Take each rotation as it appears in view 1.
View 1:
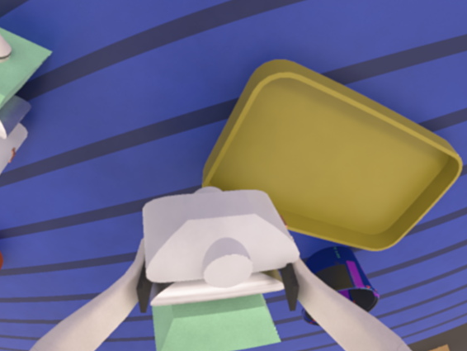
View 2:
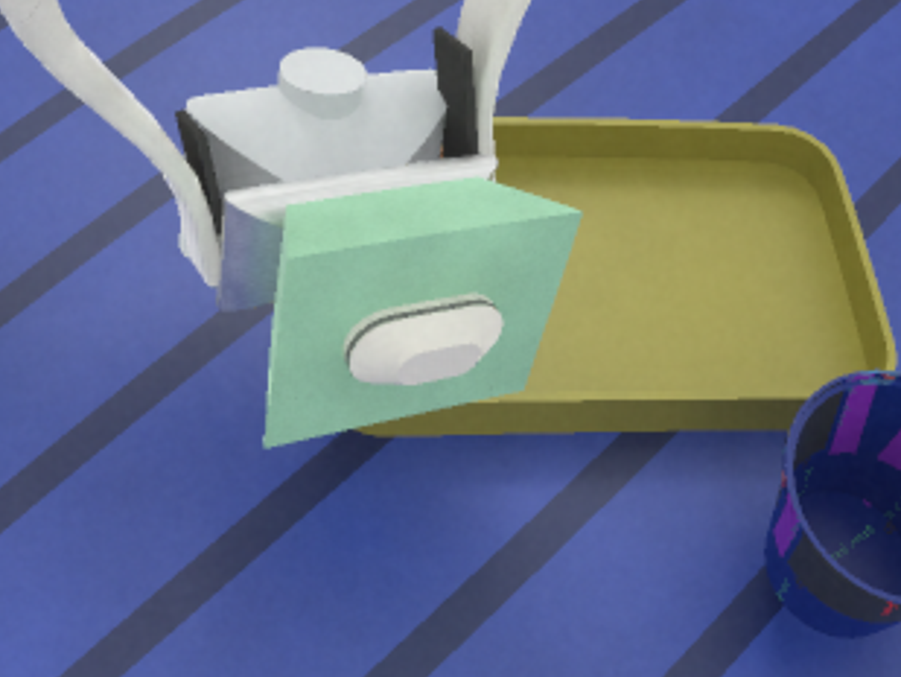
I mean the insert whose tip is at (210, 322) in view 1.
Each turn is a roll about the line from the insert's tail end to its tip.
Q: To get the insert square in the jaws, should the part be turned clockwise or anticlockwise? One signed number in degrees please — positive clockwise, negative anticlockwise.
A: 11
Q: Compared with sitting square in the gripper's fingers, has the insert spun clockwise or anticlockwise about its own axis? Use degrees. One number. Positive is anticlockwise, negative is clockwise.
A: 11
